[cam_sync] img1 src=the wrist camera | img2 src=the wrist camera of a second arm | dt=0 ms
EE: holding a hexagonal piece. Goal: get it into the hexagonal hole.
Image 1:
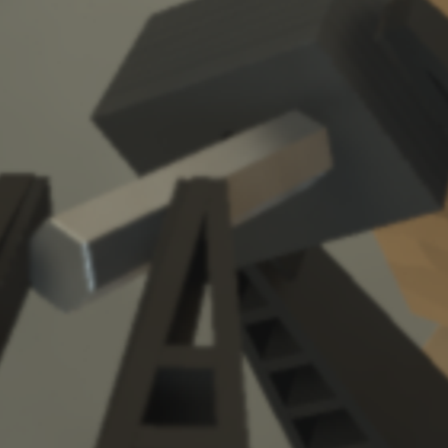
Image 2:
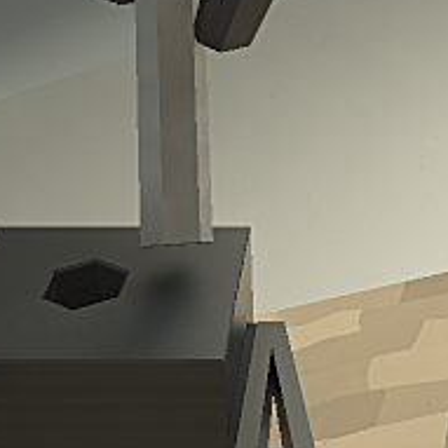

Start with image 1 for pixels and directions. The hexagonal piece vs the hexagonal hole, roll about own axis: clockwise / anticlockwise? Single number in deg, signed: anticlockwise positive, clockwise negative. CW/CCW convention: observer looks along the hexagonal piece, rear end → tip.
-10

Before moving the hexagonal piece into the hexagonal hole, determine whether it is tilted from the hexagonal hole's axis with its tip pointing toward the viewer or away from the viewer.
Away

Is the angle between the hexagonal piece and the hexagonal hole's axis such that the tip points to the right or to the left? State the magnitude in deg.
Right, 26 deg

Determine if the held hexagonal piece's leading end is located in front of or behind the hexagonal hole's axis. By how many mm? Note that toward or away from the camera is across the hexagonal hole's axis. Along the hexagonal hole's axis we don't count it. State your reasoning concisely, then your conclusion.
Image 1: tip at (302, 148), hexagonal hole at (251, 164)
Image 2: tip at (177, 245), hexagonal hole at (85, 283)
Let g be the gap along the axis, d the offset away from image 1's camera, and s the offset to the right in image 1
s ≈ 5.5 mm
In image 1 it looks -4.5 mm out along the axis: 0.76 g + 0.65 d - 0.01 s = -4.5
In image 2 it looks 3.2 mm out along the axis: 0.85 g - 0.2 d - 0.49 s = 3.2
Solving: g = 4.2 mm, d = -11.7 mm
So: In front, 11.7 mm

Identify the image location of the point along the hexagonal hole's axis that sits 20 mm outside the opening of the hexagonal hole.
(201, 279)

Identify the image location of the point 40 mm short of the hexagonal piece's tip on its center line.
(86, 253)

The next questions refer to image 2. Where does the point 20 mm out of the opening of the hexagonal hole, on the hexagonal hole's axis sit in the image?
(73, 153)

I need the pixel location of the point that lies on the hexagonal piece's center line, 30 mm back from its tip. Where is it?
(170, 36)

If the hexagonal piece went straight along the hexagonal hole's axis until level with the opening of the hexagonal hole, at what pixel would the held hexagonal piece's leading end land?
(178, 270)

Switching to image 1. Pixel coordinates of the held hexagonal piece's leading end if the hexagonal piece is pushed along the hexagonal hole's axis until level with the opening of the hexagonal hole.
(311, 125)

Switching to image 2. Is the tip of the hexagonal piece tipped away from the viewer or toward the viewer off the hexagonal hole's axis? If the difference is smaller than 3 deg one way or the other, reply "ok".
Toward

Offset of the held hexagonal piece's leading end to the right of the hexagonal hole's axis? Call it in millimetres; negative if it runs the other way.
12.9

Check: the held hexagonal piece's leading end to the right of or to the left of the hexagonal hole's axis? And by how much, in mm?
Right, 12.9 mm
